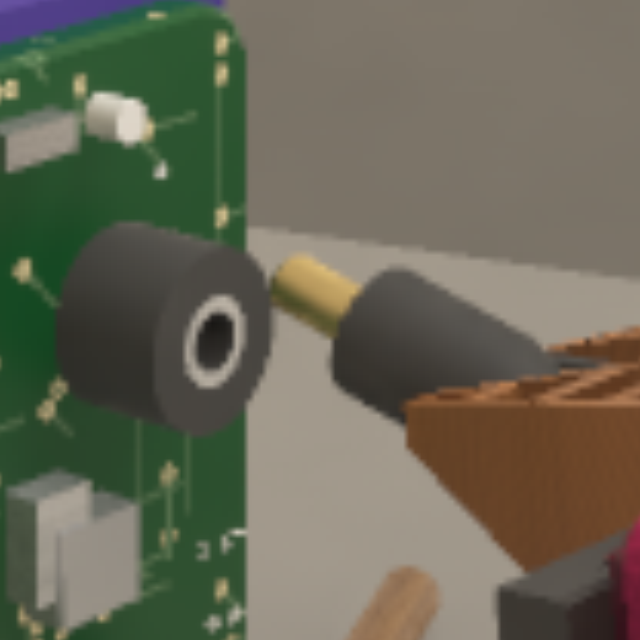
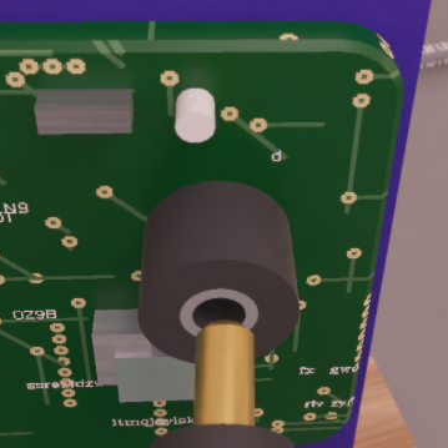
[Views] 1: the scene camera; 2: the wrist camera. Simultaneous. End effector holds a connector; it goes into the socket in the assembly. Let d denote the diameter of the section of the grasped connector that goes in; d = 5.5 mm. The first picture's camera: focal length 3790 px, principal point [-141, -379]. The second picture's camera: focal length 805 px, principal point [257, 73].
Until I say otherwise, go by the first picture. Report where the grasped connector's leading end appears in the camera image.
[285, 278]
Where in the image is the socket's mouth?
[214, 341]
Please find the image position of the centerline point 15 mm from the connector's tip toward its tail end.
[410, 350]
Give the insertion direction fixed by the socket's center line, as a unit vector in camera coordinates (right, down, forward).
[-0.71, -0.09, 0.70]
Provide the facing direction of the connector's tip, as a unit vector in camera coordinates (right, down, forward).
[-0.67, -0.31, 0.68]
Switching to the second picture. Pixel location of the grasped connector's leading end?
[225, 329]
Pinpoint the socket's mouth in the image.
[219, 315]
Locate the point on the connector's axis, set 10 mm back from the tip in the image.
[223, 437]
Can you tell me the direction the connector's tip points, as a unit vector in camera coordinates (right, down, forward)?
[-0.01, -0.73, 0.68]
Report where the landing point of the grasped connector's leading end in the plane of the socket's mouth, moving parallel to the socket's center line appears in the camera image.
[223, 266]
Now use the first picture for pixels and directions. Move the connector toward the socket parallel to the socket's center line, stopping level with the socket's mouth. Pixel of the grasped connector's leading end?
[217, 259]
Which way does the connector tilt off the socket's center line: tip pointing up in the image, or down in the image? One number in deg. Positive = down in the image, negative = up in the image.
-12
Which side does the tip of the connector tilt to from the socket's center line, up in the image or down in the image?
Up
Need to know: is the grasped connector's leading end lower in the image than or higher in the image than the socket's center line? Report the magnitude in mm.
7.3 mm higher
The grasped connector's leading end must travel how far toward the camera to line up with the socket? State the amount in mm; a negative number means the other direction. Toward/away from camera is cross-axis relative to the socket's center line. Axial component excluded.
-2.7
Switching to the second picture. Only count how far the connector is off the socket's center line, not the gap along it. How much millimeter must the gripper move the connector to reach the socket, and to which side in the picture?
0.6 mm to the left
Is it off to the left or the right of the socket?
right
